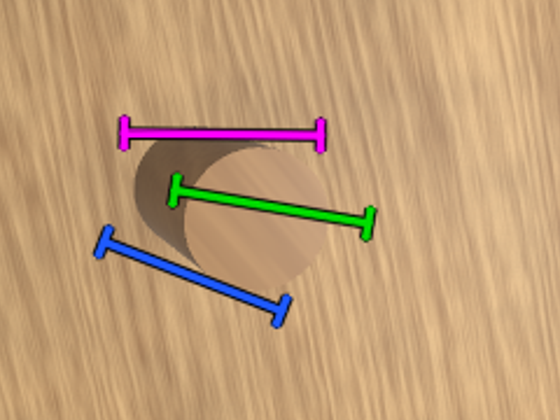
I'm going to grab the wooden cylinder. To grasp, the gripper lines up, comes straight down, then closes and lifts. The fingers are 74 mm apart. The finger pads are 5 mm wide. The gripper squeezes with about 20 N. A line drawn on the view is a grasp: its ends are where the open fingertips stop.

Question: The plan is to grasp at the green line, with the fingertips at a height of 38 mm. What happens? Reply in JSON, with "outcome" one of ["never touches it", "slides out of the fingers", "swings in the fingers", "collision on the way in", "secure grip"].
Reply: {"outcome": "collision on the way in"}
